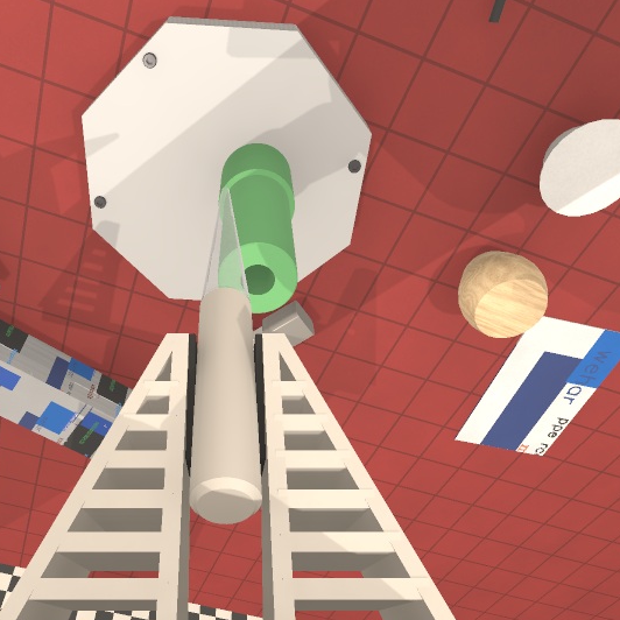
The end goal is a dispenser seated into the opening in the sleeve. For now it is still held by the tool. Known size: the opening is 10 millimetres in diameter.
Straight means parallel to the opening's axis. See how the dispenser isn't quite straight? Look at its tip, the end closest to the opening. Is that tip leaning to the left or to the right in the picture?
Left
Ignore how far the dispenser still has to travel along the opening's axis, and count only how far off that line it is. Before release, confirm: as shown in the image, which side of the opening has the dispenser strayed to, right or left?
Left
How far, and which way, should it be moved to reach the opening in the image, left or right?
9 mm right
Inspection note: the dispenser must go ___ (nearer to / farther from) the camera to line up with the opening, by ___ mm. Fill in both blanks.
Farther from, 29 mm
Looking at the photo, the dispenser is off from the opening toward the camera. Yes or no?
Yes
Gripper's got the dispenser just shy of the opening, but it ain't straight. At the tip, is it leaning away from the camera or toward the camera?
Toward
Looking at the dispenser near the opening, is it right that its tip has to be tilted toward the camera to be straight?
No
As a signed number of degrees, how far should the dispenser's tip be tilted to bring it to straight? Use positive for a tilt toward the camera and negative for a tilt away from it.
-2°
